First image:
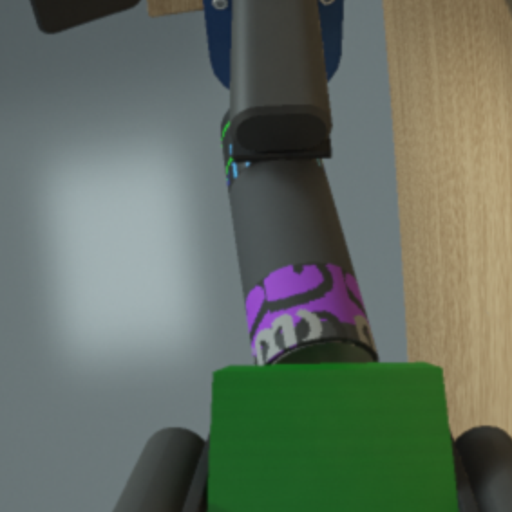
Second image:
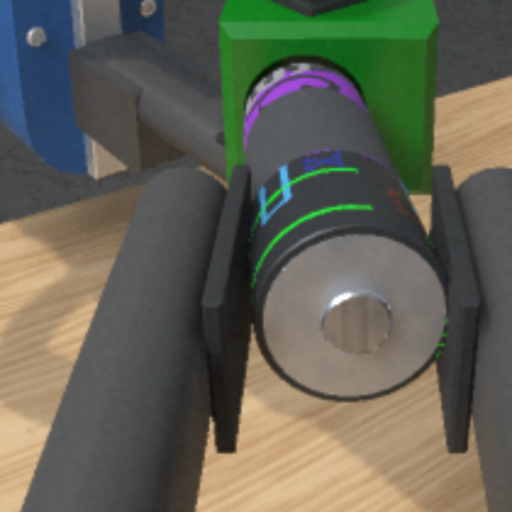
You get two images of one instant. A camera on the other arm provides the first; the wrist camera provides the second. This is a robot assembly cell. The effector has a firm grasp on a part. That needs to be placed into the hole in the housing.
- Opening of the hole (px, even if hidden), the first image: (319, 398)
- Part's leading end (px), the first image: (319, 376)
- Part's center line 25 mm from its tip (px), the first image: (295, 267)
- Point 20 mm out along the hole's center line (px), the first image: (316, 297)
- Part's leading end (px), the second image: (305, 122)
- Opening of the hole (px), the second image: (305, 111)
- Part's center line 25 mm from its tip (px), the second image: (317, 172)
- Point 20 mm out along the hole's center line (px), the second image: (300, 166)
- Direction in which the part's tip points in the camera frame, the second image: [-0.11, -0.26, 0.96]
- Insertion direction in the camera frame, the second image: [0.00, -0.40, 0.91]
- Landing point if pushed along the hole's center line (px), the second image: (305, 112)
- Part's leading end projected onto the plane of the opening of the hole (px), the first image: (320, 399)

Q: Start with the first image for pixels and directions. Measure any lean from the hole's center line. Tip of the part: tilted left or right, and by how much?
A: Right by 9°

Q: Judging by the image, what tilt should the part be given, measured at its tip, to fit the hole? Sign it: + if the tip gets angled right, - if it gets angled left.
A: -9°

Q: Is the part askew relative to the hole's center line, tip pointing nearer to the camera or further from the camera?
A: Nearer

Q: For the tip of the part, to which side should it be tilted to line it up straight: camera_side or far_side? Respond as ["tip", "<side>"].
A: ["tip", "far_side"]
